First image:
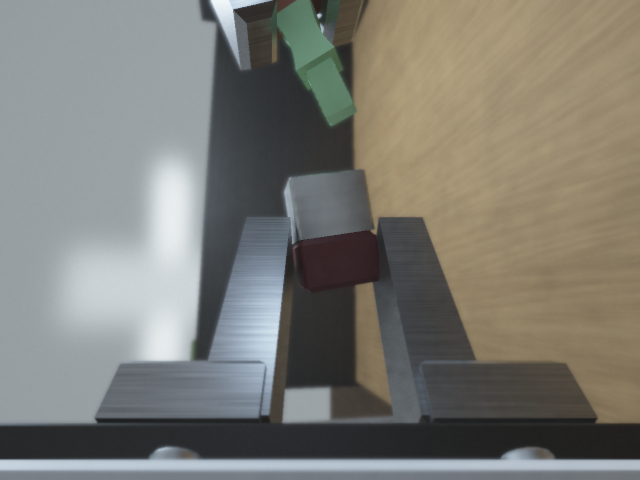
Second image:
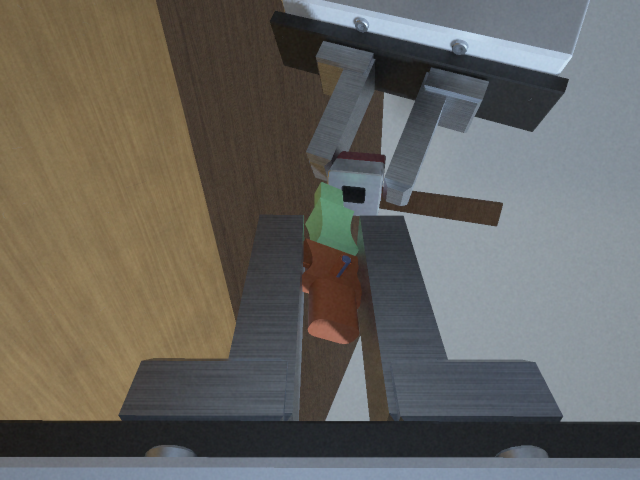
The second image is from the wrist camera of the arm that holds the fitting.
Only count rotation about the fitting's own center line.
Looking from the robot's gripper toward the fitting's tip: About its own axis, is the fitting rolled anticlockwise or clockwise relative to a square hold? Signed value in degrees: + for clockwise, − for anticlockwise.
25
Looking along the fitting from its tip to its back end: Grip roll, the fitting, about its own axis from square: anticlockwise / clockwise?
anticlockwise
